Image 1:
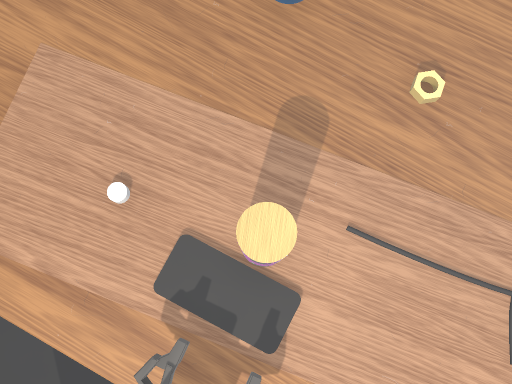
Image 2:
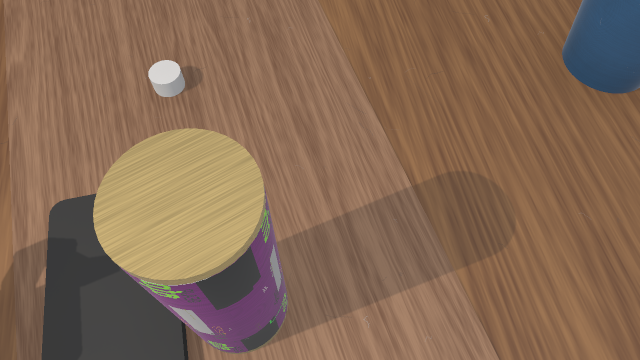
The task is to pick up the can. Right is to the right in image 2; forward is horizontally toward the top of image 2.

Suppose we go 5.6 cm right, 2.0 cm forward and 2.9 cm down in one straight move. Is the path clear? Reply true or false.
true
